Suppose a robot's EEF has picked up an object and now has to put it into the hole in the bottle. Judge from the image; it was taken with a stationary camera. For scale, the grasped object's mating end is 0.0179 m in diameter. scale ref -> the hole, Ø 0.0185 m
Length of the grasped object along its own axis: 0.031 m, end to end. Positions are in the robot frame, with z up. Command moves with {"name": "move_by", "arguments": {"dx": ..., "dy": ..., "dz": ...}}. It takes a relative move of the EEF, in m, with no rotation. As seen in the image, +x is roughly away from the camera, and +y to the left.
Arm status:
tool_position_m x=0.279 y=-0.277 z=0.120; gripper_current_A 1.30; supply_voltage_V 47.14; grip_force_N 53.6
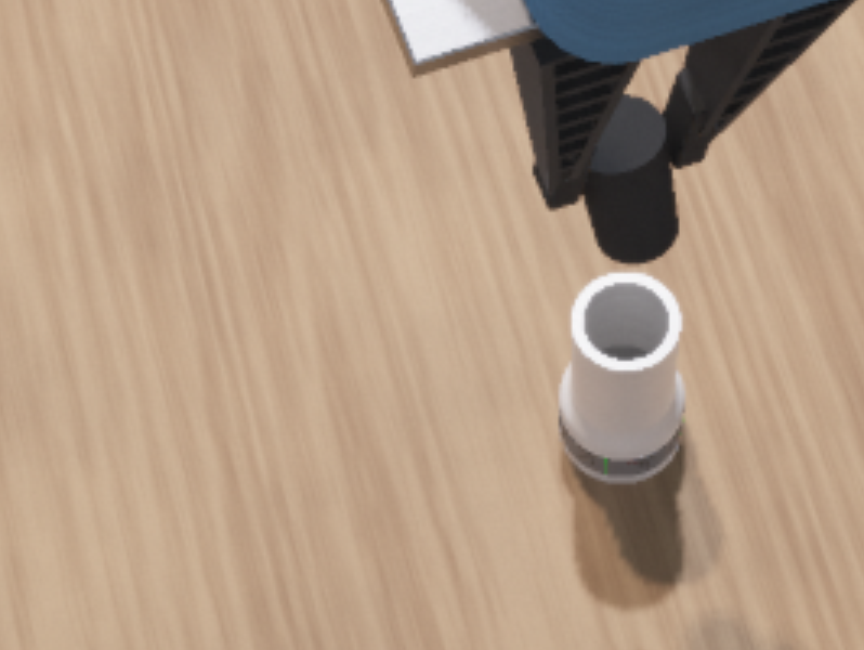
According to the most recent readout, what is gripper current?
1.30 A

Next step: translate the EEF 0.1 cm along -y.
{"name": "move_by", "arguments": {"dx": 0.000, "dy": -0.001, "dz": 0.000}}

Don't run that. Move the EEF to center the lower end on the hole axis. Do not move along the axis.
{"name": "move_by", "arguments": {"dx": 0.003, "dy": 0.001, "dz": 0.000}}
